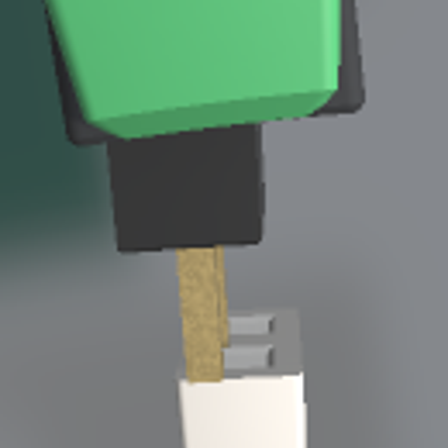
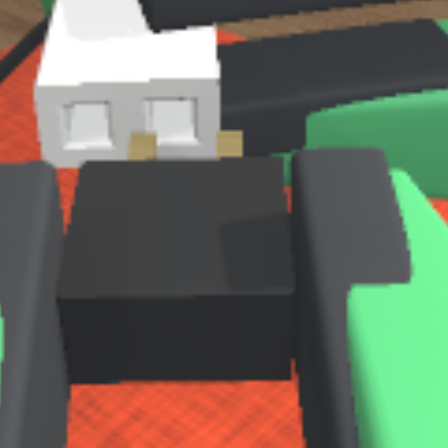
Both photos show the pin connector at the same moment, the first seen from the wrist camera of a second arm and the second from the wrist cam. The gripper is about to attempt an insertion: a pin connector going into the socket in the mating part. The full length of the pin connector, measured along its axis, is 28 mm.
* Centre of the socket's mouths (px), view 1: [242, 340]
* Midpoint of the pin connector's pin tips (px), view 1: [210, 360]
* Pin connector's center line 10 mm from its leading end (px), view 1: [199, 226]
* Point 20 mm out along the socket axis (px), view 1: [224, 84]
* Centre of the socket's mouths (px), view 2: [128, 123]
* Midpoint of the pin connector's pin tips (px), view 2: [186, 142]
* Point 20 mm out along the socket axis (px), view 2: [120, 251]
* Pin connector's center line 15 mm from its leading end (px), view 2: [182, 235]
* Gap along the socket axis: 0.03 cm
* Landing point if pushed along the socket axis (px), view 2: [186, 140]
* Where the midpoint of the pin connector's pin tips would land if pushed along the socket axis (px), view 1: [210, 364]
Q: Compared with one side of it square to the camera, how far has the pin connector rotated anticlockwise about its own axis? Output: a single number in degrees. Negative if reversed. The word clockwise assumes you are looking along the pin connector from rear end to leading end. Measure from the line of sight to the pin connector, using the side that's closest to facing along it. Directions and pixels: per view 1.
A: -5
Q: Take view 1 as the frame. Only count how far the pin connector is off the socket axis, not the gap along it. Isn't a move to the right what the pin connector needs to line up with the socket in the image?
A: Yes
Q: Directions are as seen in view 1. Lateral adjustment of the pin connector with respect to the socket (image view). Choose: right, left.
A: Right
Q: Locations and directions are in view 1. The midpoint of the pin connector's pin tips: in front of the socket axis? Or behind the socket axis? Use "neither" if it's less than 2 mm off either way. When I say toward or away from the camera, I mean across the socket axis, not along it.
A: In front
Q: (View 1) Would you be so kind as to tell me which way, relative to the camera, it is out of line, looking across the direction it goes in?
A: Toward the camera
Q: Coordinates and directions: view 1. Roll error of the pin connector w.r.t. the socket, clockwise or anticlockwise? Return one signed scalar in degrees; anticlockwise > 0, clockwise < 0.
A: 0
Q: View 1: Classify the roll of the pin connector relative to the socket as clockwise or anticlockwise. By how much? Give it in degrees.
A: 0°
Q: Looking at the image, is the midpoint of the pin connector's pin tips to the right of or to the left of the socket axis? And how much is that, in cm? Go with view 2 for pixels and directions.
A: 0.55 cm right
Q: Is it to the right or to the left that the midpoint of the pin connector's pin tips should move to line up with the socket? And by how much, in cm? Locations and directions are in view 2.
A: 0.55 cm left
